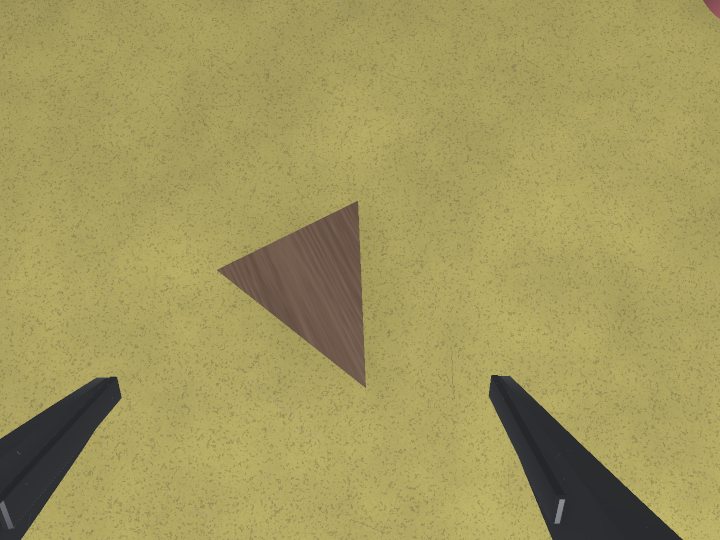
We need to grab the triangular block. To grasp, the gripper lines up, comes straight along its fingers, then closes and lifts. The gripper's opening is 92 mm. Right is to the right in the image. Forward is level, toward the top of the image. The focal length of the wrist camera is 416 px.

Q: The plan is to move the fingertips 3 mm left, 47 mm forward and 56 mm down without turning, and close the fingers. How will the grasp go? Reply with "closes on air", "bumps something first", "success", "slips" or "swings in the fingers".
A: slips

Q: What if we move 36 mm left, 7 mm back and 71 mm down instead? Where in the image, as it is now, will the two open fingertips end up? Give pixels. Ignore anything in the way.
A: [124, 388] and [348, 387]

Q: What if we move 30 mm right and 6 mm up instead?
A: [236, 389] and [623, 387]

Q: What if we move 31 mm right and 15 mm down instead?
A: [259, 381] and [580, 380]
